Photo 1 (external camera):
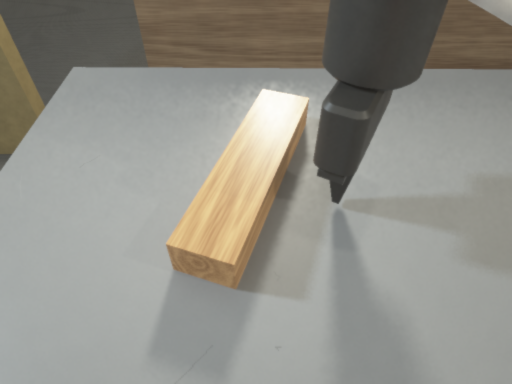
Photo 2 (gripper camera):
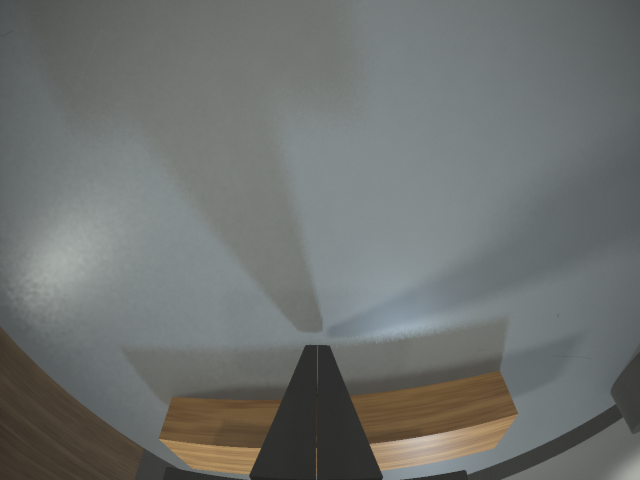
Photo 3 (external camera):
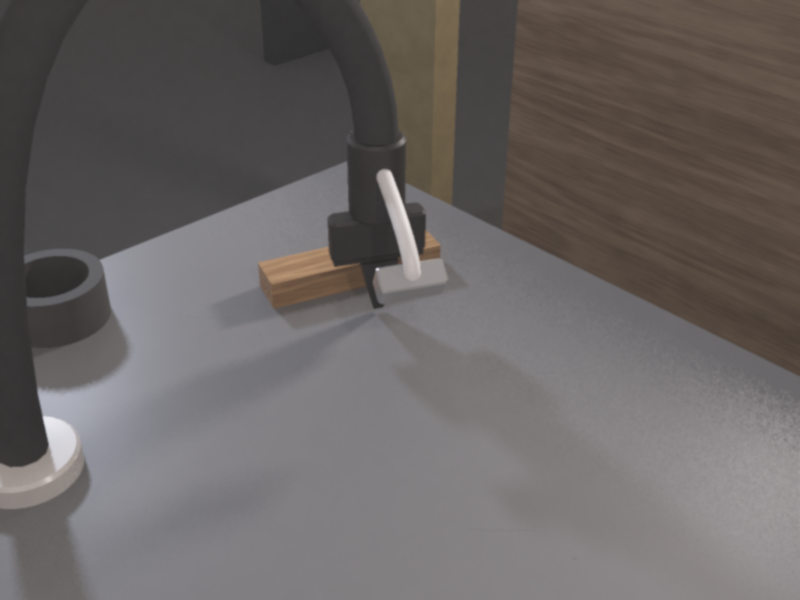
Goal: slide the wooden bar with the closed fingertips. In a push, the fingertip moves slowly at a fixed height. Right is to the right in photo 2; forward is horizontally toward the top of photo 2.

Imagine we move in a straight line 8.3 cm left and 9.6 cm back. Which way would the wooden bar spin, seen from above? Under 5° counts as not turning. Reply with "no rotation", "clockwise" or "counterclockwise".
counterclockwise

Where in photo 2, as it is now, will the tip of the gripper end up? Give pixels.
(193, 432)

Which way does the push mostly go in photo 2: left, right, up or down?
left

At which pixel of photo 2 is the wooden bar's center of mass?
(336, 438)

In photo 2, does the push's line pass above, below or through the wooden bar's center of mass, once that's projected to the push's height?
Above it

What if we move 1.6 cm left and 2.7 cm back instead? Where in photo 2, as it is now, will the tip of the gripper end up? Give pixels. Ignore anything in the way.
(284, 383)

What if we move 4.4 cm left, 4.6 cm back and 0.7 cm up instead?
(230, 411)
